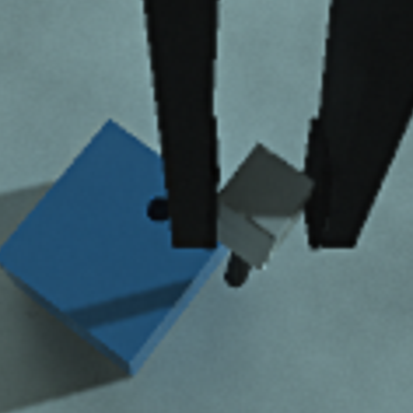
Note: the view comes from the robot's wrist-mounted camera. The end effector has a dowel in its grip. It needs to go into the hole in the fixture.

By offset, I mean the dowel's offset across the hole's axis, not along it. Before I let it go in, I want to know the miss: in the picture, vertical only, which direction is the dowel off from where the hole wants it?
Down
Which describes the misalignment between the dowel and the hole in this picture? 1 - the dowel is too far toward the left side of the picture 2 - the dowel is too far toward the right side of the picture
2
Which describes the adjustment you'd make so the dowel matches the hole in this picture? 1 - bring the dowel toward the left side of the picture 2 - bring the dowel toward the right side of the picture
1
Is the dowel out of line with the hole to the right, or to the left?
right
